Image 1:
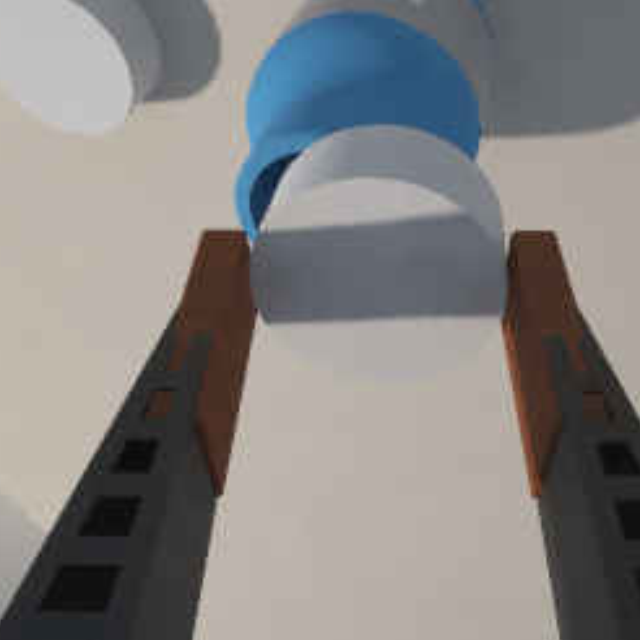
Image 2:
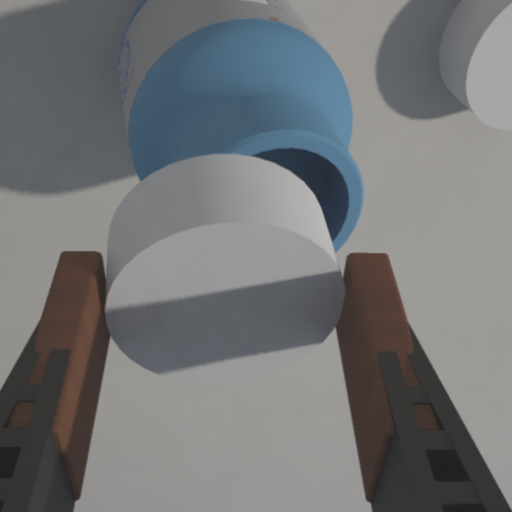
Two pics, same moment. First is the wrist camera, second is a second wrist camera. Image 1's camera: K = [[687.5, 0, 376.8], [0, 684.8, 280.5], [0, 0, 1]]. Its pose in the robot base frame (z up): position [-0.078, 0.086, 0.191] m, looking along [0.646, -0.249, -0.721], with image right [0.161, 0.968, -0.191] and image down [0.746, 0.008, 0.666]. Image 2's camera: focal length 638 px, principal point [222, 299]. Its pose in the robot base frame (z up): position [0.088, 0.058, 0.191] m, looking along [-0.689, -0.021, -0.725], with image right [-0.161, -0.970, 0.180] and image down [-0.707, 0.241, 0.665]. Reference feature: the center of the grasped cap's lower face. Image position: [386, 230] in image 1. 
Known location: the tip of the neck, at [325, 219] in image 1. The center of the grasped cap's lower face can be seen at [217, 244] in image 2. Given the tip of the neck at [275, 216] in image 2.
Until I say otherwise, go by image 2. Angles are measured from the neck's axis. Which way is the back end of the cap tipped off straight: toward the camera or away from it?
The back end is tipped away from the camera.

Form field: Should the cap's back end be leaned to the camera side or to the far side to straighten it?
The back end should be leaned 3° to the camera side.

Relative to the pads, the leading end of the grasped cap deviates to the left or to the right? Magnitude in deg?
Left, 6°

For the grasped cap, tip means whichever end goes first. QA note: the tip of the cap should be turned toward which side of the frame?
Left

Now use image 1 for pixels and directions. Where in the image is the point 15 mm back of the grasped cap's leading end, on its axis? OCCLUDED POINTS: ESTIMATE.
[378, 275]

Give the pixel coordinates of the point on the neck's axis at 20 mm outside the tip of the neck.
[299, 283]

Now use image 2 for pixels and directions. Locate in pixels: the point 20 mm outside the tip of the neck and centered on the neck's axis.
[300, 275]

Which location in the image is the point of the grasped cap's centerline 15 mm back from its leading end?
[224, 295]

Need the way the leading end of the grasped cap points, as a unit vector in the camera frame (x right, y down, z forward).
[-0.10, -0.73, 0.67]

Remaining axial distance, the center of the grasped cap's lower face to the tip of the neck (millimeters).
4 mm

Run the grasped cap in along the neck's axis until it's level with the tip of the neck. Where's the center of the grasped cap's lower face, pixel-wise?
[213, 232]

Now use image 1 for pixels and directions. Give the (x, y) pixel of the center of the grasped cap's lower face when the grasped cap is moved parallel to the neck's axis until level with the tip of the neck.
[390, 217]

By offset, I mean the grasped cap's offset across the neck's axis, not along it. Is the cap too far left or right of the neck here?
right

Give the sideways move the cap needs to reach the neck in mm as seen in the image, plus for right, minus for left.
-12 mm
